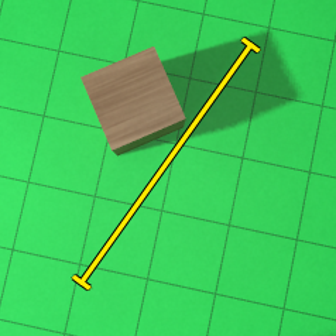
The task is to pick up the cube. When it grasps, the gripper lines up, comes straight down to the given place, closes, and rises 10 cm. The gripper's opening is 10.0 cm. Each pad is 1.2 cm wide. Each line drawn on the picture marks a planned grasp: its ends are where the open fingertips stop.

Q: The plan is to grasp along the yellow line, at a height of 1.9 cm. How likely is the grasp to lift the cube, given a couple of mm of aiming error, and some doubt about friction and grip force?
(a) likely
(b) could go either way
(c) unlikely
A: c
